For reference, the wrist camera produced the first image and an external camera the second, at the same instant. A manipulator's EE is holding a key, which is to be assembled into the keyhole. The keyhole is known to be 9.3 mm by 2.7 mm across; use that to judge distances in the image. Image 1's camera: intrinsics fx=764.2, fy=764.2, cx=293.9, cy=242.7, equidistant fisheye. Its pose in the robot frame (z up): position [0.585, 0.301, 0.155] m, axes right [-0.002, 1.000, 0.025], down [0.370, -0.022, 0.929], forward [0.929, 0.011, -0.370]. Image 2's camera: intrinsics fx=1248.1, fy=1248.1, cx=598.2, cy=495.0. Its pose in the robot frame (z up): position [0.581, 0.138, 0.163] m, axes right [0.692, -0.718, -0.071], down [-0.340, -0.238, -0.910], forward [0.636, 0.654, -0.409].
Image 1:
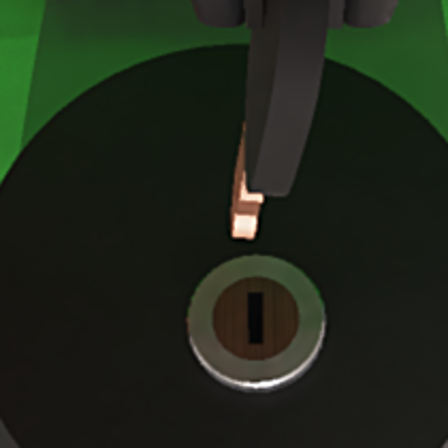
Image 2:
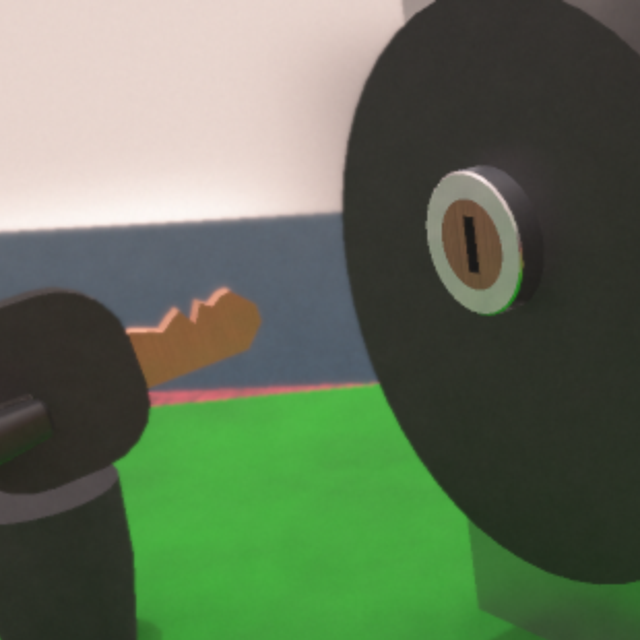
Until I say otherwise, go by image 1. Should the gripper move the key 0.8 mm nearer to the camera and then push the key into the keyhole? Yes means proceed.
No. Tilt the key's tail end 11° to the left and 6° nearer to the camera, pivoting on its tip. Then make that move, and push it straight in.
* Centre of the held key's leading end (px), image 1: (241, 217)
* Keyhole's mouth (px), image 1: (255, 318)
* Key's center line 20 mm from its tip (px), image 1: (263, 112)
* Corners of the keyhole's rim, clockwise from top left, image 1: (247, 292), (263, 291), (263, 344), (248, 344)
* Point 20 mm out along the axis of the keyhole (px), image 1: (249, 279)
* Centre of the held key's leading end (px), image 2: (255, 311)
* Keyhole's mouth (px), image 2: (471, 245)
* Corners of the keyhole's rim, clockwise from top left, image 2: (462, 215), (473, 217), (480, 274), (469, 272)
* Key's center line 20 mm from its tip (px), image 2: (120, 362)
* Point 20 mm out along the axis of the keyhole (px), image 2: (372, 272)
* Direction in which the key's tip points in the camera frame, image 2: [0.79, -0.41, 0.45]
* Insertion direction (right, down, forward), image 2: [0.69, -0.34, 0.64]
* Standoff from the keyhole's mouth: 40.6 mm
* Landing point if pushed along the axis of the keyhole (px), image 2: (471, 249)
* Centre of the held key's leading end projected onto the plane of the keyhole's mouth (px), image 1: (256, 313)

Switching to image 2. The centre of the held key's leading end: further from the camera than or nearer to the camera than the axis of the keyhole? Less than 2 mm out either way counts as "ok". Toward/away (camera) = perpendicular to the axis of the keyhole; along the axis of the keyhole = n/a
ok

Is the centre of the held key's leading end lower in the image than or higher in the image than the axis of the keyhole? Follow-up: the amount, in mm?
Lower, 0.8 mm
